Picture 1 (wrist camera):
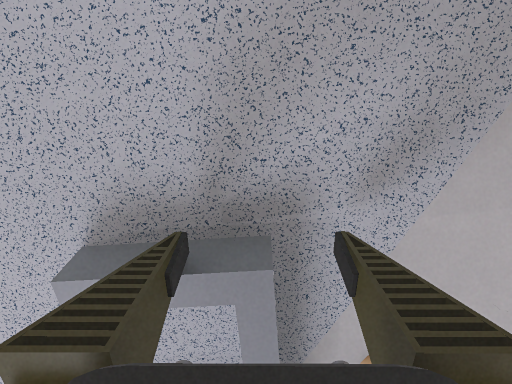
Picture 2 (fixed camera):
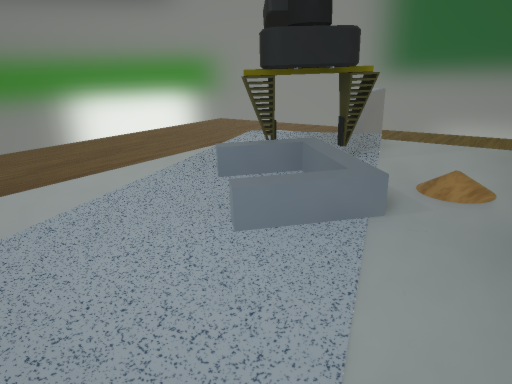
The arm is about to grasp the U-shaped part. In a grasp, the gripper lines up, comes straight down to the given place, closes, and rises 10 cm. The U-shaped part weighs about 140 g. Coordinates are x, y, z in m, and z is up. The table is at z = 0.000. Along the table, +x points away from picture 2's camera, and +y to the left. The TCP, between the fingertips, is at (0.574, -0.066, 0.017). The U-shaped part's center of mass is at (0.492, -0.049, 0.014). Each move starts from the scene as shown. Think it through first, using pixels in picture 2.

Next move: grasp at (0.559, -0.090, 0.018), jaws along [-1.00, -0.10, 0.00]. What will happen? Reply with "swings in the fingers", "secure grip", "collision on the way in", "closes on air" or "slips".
Open fingertips: (323, 142) and (344, 156)
Their height above the table: 0.018 m
Way in: clear.
Between the pads: nothing. They close 0.008 m to the side of it.
Answer: closes on air

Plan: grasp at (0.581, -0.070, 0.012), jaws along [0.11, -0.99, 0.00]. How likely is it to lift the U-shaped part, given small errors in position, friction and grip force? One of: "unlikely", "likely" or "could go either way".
Open fingertips: (278, 152) and (340, 148)
Their height above the table: 0.012 m
Way in: clear.
Between the pads: nothing. They close 0.008 m to the side of it.
Answer: unlikely

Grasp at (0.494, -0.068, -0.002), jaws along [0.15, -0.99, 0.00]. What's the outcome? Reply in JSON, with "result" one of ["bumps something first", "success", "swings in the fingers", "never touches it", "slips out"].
Open fingertips: (282, 191) and (359, 185)
Their height above the table: -0.002 m
Way in: a finger hits the table at (363, 185).
Answer: {"result": "bumps something first"}

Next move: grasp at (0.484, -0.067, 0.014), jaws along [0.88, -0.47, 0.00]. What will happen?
Open fingertips: (310, 185) and (336, 163)
Their height above the table: 0.014 m
Way in: a finger hits the U-shaped part at (335, 148).
Answer: A finger hits the U-shaped part on the way in.
